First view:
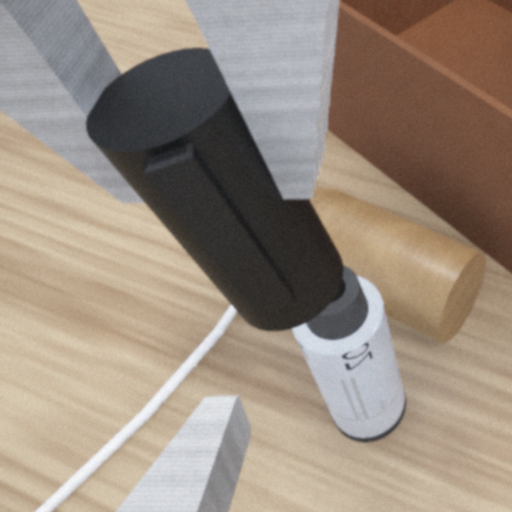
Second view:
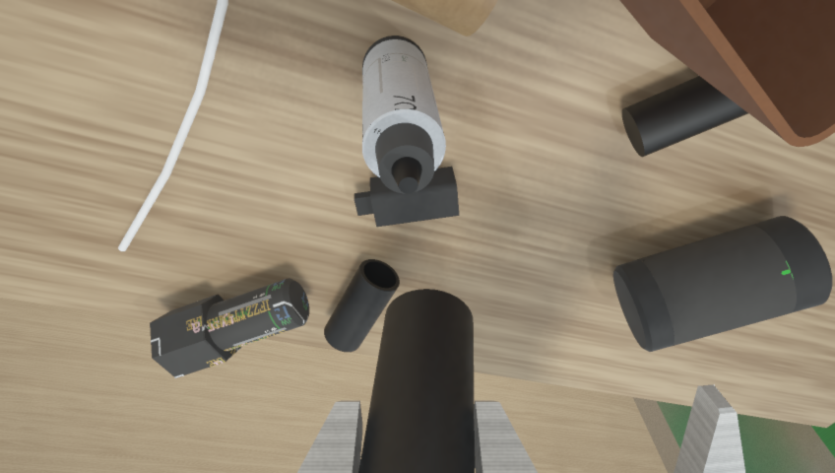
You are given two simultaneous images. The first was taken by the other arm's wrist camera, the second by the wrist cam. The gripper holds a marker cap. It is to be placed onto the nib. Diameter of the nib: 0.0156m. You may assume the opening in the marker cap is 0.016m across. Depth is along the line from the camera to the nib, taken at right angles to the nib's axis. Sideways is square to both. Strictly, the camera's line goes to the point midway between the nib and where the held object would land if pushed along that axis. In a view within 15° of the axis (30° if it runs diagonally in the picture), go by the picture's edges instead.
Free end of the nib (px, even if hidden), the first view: [323, 272]
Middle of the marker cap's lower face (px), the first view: [290, 282]
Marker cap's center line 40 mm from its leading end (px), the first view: [178, 119]
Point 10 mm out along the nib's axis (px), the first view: [314, 246]
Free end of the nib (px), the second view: [408, 185]
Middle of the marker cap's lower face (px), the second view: [429, 319]
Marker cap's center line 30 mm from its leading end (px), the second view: [419, 444]
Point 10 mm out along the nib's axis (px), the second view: [411, 210]
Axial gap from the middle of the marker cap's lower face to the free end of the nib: 26.0 mm
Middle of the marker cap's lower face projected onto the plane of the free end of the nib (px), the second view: [419, 245]
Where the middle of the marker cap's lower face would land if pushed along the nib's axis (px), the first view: [318, 349]

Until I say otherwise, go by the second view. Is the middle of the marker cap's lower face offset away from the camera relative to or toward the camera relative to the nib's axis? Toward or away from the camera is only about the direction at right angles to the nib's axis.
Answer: Away

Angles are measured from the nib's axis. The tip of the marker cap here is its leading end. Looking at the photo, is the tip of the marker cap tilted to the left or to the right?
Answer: To the right.

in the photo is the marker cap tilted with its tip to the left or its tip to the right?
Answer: right

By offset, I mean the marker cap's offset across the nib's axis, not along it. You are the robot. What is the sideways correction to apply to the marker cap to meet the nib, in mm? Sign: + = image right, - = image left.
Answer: -0.9 mm

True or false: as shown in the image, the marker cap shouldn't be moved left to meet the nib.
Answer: False

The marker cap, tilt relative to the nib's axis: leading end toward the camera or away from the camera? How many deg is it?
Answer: Away, 1 deg

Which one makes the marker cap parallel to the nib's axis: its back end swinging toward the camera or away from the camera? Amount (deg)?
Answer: Away, 1 deg
